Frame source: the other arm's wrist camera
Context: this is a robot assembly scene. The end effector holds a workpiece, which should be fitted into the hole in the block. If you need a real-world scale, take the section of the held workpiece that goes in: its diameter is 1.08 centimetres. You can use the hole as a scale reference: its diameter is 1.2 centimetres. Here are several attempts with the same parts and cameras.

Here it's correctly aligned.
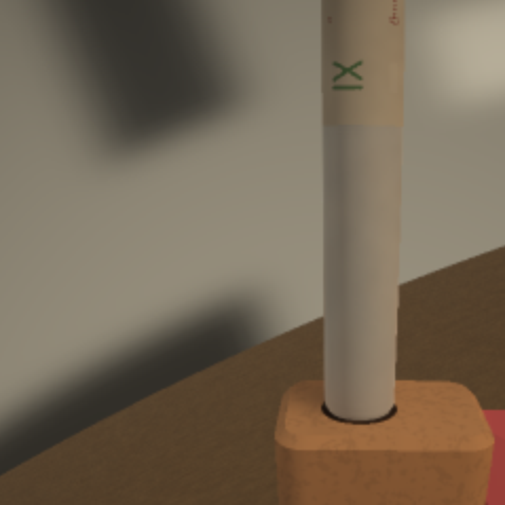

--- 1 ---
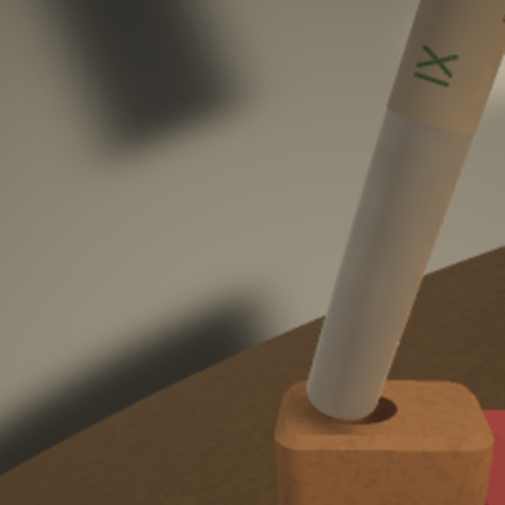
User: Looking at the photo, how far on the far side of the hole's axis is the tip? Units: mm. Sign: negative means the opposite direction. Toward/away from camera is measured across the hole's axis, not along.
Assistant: -3.9
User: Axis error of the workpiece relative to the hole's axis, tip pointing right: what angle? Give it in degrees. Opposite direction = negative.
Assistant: -15
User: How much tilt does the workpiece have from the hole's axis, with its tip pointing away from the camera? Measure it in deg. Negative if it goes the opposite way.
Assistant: 10

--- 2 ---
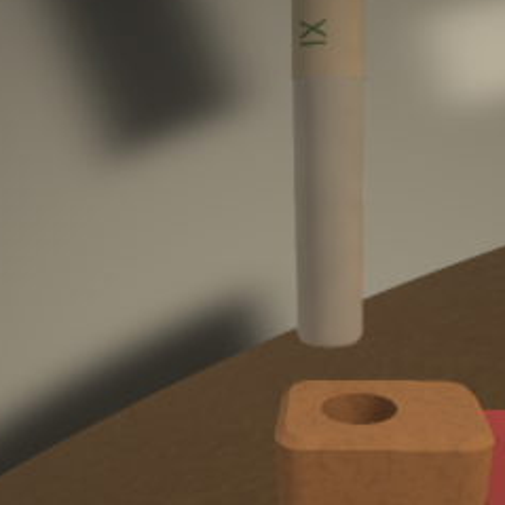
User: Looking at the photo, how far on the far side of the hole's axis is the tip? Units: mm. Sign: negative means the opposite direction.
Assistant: 11.0
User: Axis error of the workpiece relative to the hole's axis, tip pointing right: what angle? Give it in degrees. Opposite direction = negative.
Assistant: 0
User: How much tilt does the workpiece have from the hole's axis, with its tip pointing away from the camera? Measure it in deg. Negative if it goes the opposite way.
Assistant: 0

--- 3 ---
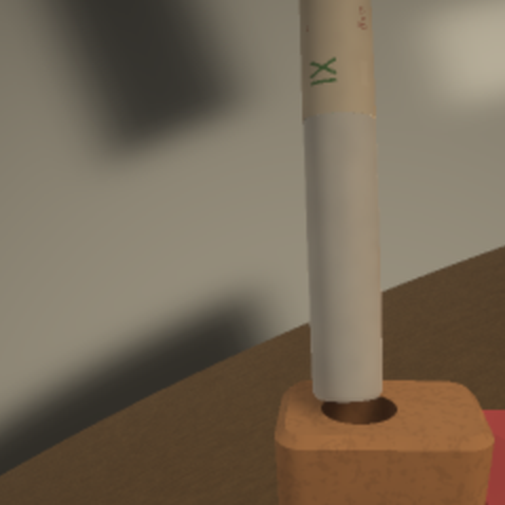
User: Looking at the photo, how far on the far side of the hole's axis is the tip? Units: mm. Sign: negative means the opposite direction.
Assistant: -0.6
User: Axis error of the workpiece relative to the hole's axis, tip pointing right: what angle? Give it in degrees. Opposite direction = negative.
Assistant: 2
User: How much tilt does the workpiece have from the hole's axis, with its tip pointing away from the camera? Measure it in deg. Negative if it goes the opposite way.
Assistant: -14

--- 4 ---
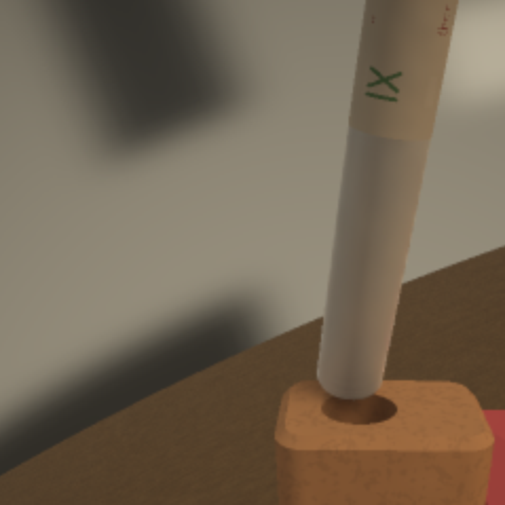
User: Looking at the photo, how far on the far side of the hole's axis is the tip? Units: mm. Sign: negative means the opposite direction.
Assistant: 7.2
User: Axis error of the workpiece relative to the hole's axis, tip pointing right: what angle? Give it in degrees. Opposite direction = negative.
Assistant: -7
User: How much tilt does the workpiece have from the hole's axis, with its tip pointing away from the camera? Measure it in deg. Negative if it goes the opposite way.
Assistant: 15

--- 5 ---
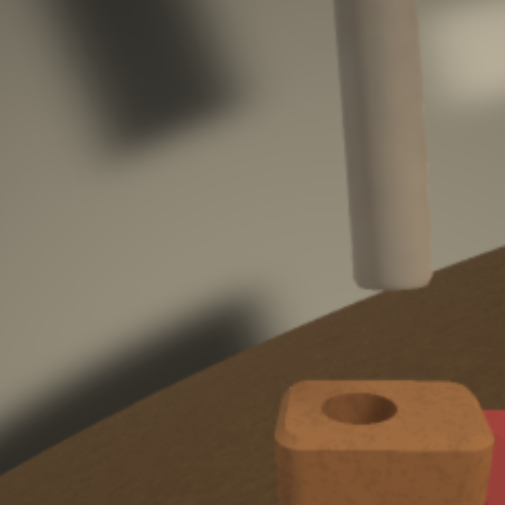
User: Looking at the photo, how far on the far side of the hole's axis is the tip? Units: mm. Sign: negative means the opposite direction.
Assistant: -3.5
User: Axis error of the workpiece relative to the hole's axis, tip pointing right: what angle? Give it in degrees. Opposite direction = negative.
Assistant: 4
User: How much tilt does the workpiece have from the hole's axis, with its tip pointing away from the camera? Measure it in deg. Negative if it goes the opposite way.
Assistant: -4

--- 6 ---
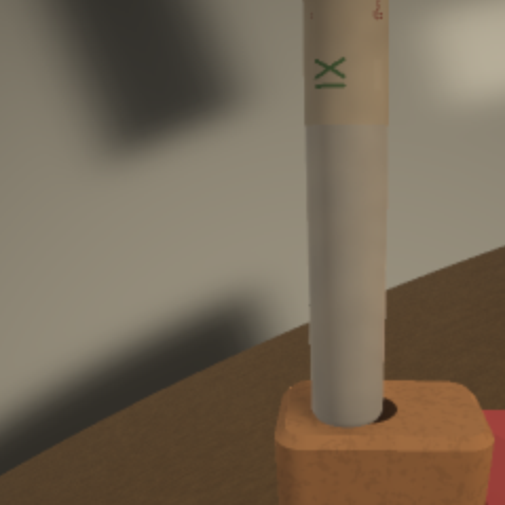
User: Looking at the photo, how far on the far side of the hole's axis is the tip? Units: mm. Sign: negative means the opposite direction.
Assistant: -2.5
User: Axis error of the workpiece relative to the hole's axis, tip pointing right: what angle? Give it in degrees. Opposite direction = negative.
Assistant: 0
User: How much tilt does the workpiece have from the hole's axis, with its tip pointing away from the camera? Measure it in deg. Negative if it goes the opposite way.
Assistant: 1

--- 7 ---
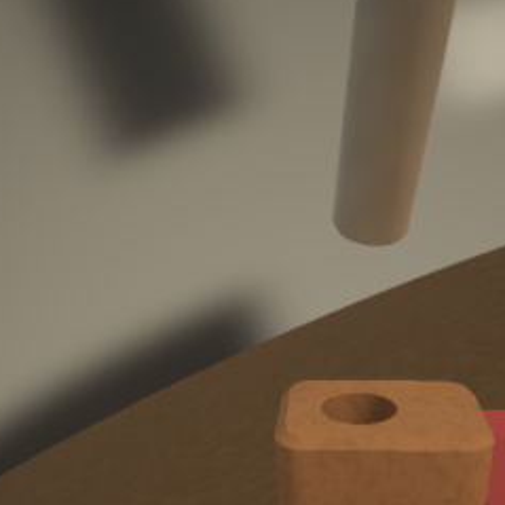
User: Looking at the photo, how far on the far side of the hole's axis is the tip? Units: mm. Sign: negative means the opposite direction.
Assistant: -0.8
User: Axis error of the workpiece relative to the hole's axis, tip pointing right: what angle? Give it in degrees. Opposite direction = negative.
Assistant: -6
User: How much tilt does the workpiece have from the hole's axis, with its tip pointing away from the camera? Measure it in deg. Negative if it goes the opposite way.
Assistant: 26
